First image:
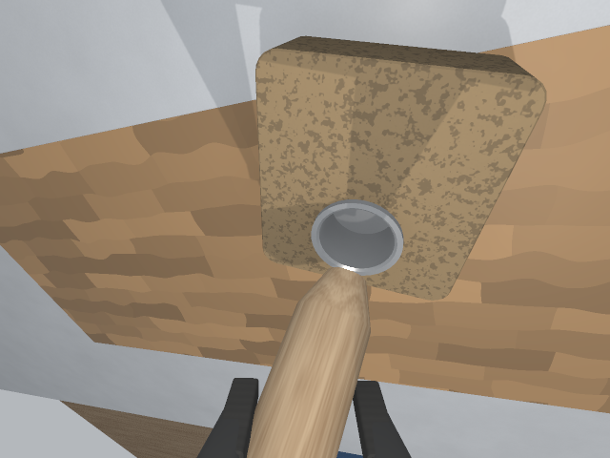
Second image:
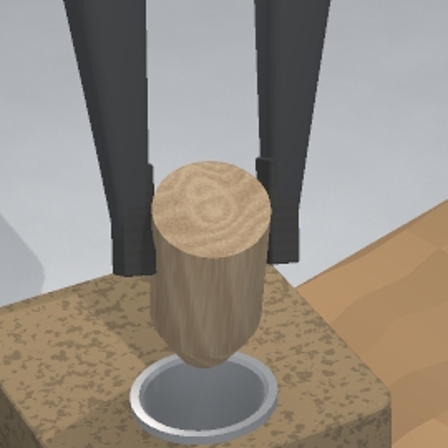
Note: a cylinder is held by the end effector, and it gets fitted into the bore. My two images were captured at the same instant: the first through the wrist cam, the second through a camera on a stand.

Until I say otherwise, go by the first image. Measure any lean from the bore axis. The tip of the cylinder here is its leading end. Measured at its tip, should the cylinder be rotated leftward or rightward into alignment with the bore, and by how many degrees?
Leftward, 4.7°
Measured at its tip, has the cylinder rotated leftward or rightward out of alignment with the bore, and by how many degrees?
Rightward, 4.7°
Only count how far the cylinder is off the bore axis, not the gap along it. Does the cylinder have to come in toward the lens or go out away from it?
in
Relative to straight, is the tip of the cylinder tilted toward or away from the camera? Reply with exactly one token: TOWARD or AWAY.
TOWARD
